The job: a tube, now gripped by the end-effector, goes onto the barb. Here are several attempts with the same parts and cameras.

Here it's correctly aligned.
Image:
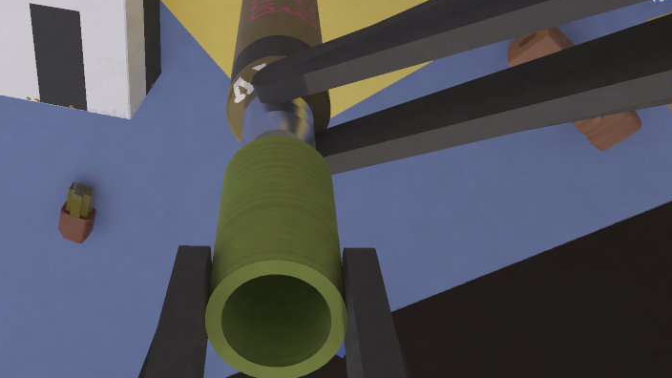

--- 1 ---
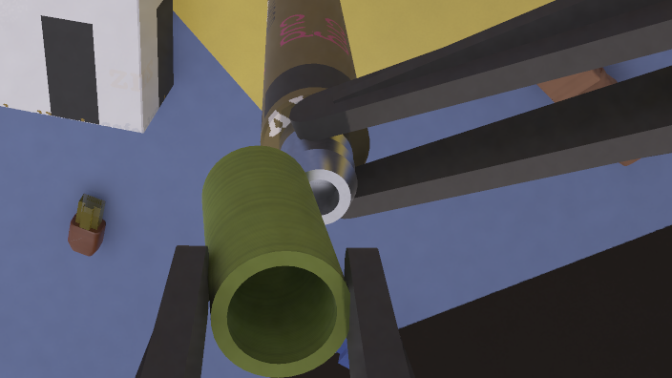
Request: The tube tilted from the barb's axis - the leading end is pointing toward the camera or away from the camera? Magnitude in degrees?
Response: 4.2° away
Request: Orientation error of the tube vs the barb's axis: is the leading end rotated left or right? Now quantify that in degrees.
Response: 6.5° left
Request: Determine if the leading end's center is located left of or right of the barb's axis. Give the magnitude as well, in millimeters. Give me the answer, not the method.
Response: 9.8 mm left
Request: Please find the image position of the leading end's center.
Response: (256, 196)
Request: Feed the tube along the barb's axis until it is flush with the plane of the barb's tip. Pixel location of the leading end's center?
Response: (256, 191)
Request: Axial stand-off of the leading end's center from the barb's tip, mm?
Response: 1.6 mm

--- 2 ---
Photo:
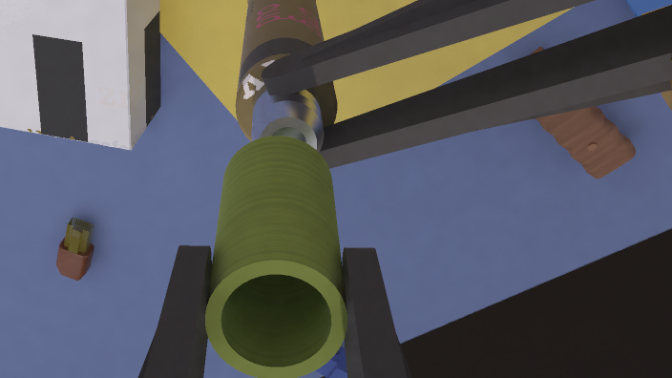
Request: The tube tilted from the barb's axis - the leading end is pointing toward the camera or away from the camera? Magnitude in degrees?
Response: 3.6° toward
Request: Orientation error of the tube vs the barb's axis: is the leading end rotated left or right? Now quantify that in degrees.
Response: 0.6° right
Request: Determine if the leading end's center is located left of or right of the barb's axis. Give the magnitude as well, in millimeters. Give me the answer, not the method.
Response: 1.8 mm left
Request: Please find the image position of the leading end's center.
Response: (277, 184)
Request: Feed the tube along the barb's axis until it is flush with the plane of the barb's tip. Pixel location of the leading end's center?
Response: (277, 150)
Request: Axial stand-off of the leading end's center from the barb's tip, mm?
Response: 14.9 mm

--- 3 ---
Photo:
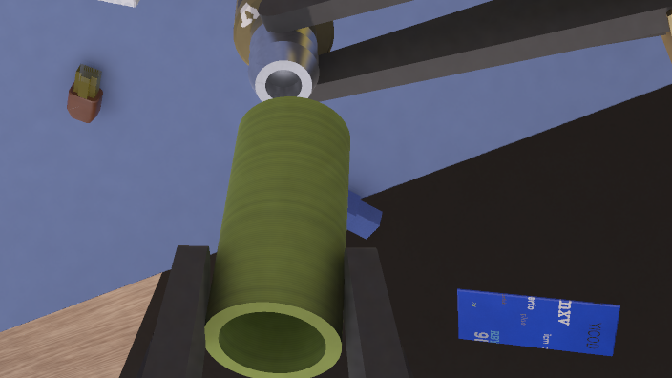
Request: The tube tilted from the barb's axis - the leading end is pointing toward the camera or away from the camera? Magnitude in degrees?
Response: 11.8° toward
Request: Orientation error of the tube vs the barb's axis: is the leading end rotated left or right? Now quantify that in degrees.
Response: 4.8° right
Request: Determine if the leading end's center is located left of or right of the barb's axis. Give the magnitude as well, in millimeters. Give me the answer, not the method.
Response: 1.6 mm right
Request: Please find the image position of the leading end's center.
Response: (293, 137)
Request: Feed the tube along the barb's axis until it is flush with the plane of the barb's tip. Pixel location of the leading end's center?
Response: (292, 65)
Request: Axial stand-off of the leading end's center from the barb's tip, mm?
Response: 22.7 mm

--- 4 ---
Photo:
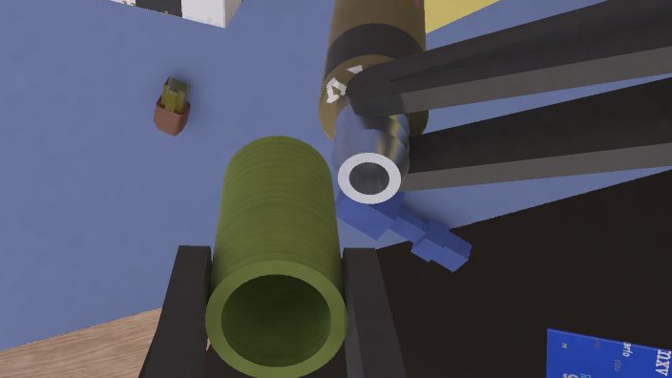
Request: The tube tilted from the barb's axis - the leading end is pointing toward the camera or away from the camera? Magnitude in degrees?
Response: 10.0° away
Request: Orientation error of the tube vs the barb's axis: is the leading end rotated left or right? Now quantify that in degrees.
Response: 5.6° left
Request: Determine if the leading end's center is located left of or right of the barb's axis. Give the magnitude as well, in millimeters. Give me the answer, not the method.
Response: 14.0 mm left
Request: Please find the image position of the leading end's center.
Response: (277, 184)
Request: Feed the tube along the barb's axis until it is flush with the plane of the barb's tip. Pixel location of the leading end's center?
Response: (281, 167)
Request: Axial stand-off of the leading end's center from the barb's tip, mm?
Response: 4.6 mm
